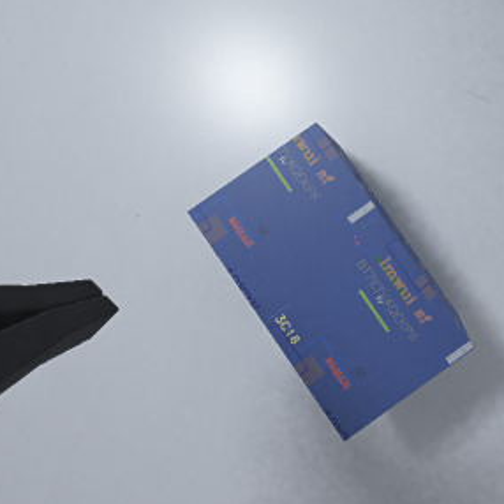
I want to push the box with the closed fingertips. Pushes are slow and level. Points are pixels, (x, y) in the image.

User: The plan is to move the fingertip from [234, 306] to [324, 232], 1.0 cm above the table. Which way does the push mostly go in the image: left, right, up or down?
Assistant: right

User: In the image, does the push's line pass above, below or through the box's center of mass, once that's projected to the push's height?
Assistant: Above it

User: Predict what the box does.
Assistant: It slides, and turns clockwise by about 15° (seen from above).
